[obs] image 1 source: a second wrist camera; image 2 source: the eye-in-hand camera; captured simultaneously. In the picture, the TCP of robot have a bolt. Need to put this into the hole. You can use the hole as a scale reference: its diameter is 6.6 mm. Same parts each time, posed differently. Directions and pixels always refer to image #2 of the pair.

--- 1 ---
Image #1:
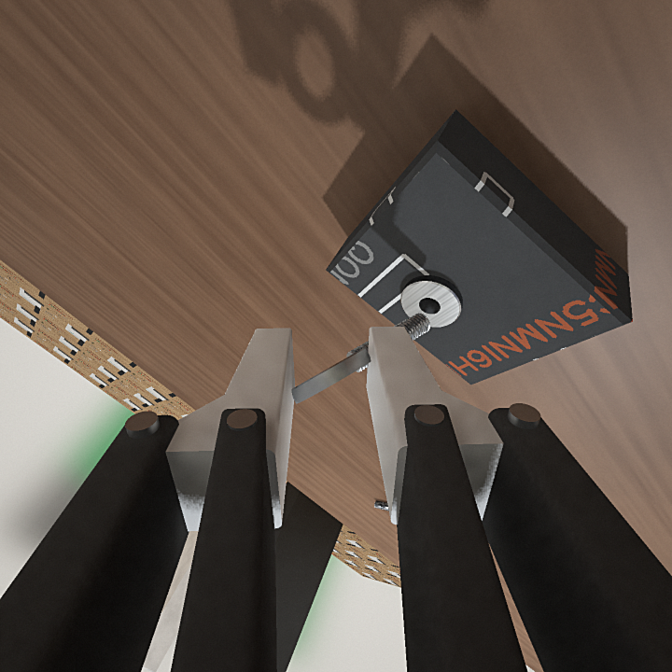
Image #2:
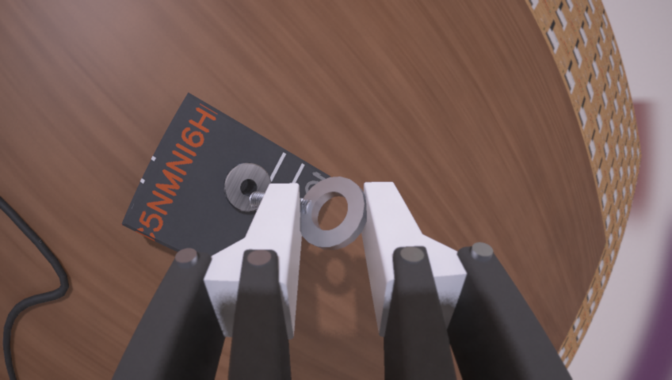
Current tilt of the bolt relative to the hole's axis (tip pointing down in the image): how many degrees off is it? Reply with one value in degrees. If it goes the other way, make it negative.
-2
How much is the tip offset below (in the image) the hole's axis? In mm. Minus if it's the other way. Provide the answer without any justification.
3
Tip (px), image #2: (255, 199)
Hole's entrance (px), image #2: (248, 187)
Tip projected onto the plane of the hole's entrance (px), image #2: (248, 196)
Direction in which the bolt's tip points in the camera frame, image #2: [-0.84, -0.10, 0.54]
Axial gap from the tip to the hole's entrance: 10 mm

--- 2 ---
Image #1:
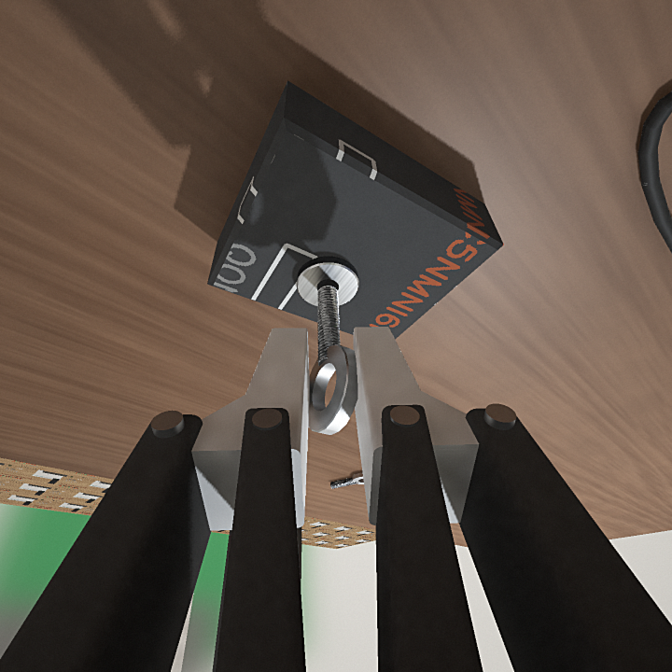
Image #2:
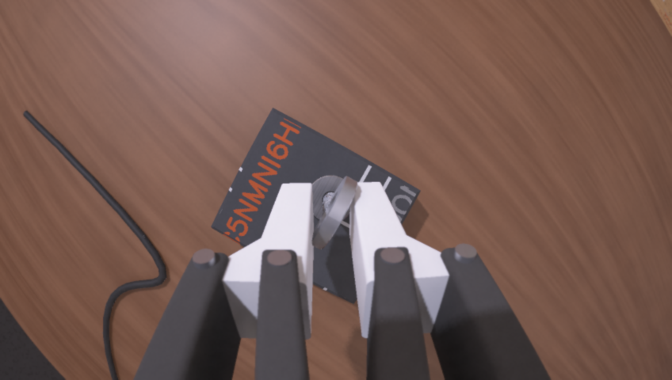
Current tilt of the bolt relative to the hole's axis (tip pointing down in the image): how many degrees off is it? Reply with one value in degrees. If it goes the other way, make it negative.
0
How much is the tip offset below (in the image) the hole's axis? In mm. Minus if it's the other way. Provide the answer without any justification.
0
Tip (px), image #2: (331, 200)
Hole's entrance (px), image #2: (330, 199)
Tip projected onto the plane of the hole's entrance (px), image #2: (331, 199)
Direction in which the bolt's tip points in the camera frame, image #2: [-0.03, -0.08, 1.00]
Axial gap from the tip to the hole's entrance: 2 mm
